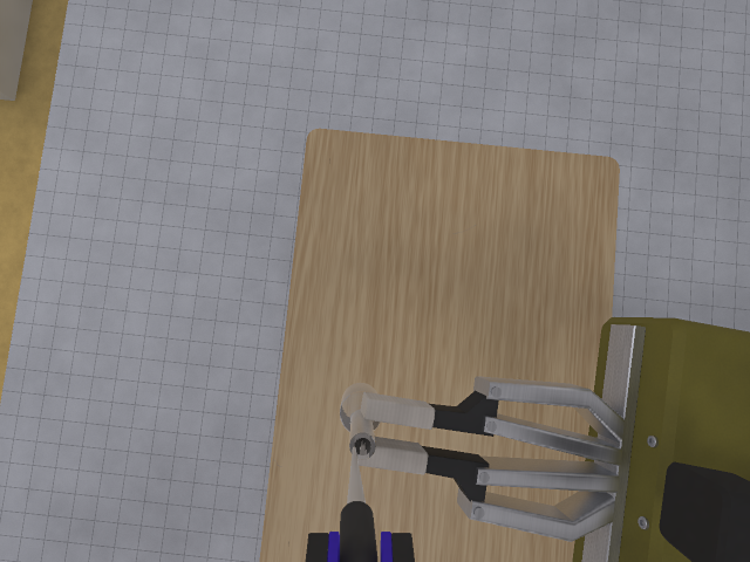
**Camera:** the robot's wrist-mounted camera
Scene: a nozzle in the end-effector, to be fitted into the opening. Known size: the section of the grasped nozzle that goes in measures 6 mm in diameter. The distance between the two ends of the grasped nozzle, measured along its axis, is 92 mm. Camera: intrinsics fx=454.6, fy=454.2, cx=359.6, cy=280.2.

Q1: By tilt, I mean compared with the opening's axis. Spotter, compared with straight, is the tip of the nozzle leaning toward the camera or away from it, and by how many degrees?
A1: Toward the camera, 7°
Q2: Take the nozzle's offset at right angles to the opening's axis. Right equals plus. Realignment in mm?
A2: 3.2 mm
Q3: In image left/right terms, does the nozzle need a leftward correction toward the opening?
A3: No
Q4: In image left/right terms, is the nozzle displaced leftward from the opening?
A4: Yes
